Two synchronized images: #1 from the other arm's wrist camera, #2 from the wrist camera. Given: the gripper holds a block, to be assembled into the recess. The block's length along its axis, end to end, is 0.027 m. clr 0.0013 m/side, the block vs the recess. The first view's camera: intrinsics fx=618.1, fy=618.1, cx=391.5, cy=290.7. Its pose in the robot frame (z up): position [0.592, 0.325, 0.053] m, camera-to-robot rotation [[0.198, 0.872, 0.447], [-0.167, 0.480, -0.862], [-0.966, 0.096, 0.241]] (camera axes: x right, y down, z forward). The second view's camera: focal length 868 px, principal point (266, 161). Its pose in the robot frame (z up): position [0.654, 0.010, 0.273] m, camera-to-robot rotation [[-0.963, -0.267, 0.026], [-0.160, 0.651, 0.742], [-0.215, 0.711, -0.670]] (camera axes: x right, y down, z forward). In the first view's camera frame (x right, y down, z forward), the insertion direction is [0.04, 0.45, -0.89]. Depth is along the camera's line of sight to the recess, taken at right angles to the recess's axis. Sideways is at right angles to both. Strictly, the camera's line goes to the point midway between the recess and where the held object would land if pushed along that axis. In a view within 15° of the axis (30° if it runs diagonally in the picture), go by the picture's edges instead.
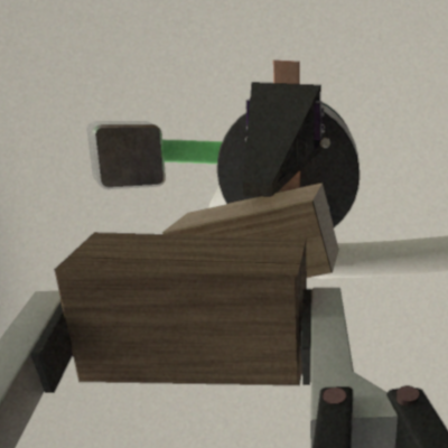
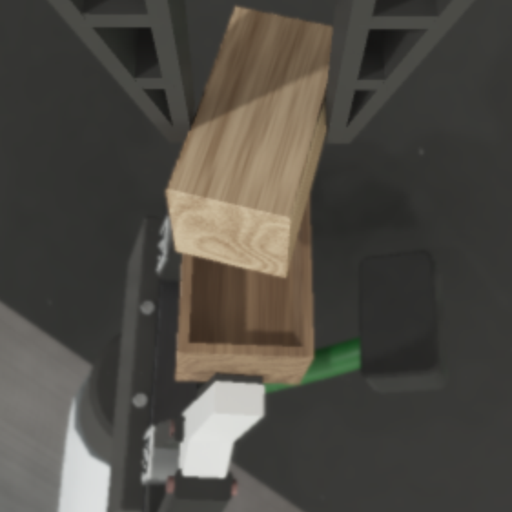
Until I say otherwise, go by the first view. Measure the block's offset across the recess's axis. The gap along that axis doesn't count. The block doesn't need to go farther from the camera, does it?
Yes, it does.

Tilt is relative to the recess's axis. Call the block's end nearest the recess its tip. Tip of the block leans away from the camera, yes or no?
No

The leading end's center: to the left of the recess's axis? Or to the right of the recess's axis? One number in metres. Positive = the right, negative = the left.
0.007

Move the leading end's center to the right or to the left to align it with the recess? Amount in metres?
left, 0.007 m

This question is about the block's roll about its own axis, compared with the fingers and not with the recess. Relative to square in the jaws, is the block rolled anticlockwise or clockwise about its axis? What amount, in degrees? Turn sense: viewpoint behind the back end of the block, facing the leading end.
clockwise, 15°

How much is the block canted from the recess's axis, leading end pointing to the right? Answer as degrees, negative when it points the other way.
-5

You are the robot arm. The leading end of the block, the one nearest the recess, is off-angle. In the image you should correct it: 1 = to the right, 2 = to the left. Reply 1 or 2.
1

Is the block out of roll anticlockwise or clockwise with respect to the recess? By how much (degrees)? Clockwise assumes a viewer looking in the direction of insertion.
clockwise, 15°

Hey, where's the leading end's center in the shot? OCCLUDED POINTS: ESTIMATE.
(248, 253)

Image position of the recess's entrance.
(206, 288)

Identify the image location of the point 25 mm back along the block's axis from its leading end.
(263, 232)

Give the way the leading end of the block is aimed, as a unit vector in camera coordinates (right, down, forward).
[0.00, 0.36, -0.93]

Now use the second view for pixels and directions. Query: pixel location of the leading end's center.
(260, 171)

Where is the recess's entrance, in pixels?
(247, 244)

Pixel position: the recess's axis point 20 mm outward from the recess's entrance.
(255, 209)

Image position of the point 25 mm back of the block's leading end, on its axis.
(260, 108)

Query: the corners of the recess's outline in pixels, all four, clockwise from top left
(197, 152), (299, 158), (303, 347), (188, 342)

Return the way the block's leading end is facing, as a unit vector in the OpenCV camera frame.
[-0.01, 0.53, 0.85]

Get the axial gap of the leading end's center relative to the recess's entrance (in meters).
0.024 m

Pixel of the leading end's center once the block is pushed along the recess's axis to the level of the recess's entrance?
(249, 217)

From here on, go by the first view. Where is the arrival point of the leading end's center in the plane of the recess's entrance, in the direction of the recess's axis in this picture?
(233, 287)

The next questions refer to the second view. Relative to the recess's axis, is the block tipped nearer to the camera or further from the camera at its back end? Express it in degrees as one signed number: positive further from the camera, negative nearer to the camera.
1
